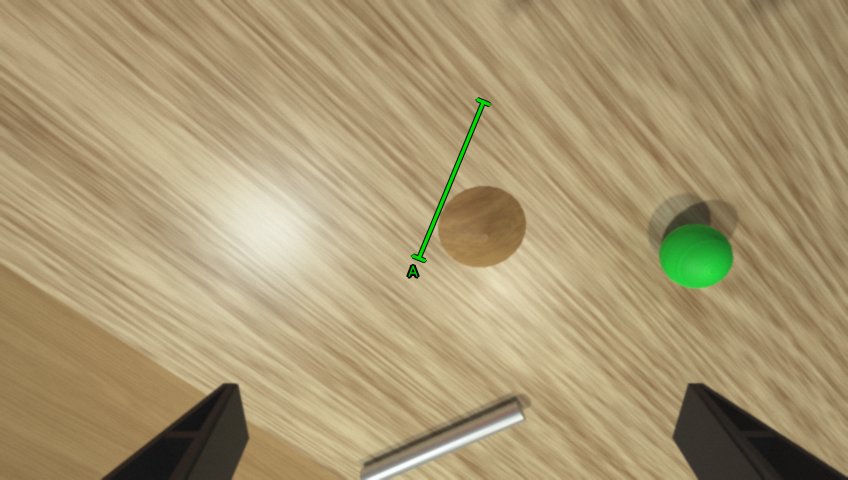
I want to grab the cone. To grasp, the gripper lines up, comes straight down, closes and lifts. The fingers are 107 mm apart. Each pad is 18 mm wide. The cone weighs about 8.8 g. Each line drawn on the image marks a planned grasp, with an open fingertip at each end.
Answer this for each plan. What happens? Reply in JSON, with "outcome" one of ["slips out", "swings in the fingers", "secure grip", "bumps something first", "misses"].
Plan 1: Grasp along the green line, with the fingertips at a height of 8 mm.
{"outcome": "misses"}
